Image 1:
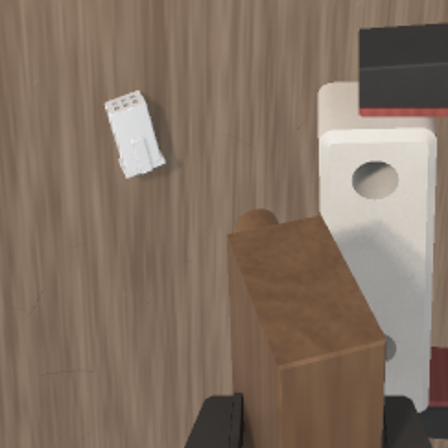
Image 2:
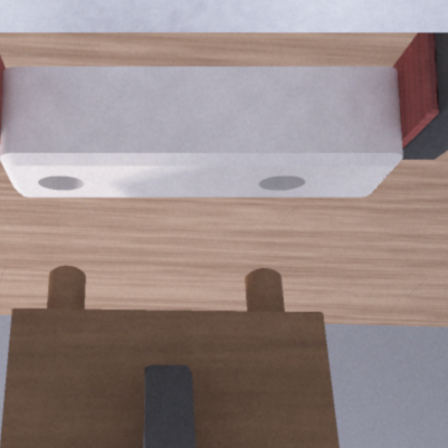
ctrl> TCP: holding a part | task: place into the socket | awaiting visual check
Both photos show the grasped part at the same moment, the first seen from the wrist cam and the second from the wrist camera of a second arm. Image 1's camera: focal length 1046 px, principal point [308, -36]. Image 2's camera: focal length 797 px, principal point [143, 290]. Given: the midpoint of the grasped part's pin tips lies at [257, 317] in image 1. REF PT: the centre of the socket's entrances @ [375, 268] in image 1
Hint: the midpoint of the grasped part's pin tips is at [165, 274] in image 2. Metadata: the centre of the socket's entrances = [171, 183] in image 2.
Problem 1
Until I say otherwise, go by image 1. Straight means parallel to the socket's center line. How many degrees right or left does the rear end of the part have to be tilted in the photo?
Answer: 18° left.
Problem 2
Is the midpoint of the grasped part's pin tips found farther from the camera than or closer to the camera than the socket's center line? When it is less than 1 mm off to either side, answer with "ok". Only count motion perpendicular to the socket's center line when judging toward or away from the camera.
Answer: ok
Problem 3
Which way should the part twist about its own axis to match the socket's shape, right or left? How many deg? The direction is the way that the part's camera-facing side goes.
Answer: Left, 1°
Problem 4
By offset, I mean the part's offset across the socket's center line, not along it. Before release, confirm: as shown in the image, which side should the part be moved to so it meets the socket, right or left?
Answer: Right
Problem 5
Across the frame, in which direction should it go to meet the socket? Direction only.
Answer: right
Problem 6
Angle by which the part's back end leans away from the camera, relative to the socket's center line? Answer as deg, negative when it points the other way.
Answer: 0
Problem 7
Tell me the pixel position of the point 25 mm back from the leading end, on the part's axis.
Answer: [304, 439]
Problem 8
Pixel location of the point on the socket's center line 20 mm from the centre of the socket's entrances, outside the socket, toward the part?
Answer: [382, 358]
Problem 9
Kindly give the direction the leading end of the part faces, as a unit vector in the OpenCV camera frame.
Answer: [-0.31, -0.40, 0.86]
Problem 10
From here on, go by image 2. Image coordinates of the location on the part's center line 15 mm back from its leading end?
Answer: [166, 346]
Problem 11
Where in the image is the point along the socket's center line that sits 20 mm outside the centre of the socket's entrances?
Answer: [172, 301]
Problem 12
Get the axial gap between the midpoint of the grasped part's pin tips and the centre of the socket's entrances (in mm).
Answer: 11.4 mm
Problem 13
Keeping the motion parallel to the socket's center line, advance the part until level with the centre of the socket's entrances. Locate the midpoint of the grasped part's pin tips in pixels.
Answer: [165, 216]
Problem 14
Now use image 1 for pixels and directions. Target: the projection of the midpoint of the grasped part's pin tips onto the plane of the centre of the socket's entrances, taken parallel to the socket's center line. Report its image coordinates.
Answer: [260, 268]
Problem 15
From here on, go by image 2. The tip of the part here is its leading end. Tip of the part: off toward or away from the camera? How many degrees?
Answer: Away, 18°
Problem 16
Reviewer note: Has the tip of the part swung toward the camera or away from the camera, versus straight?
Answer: The tip has swung 18° away from the camera.
